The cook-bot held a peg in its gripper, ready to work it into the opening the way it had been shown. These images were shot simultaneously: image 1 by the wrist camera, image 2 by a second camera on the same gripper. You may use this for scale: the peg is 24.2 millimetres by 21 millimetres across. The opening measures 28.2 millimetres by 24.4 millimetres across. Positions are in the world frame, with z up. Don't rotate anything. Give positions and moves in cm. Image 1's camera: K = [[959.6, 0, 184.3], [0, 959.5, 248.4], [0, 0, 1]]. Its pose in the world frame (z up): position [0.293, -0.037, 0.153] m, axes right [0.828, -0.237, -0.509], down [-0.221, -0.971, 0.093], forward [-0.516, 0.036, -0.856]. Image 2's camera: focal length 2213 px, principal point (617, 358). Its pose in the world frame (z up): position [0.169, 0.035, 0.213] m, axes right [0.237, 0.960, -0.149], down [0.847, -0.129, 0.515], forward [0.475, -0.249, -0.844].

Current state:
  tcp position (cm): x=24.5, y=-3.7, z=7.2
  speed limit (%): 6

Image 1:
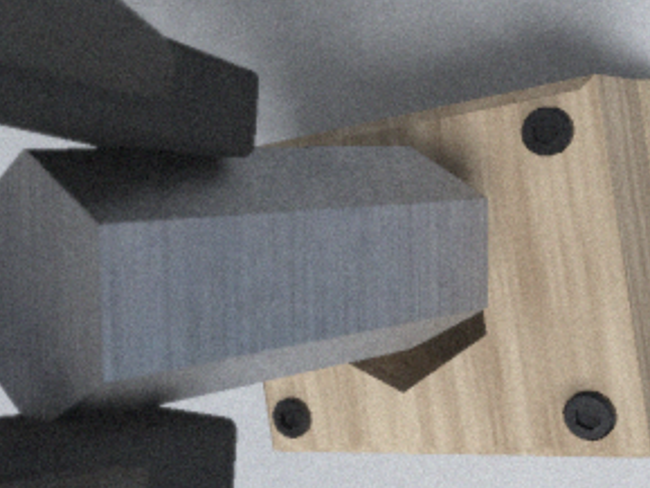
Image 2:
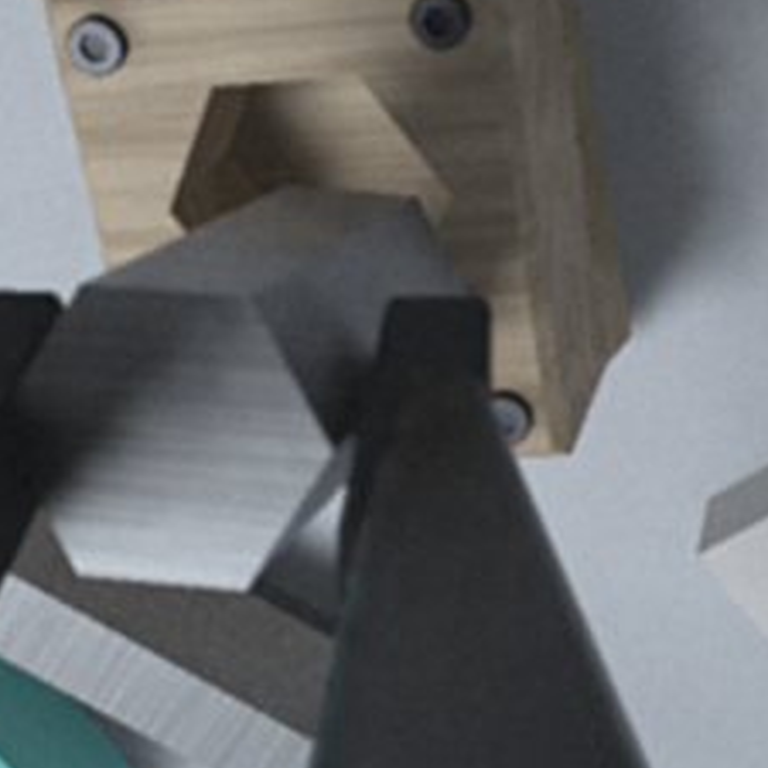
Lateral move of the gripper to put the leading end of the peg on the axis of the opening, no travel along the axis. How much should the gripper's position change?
x=-0.8, y=-0.4, z=-0.1
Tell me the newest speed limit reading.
6%
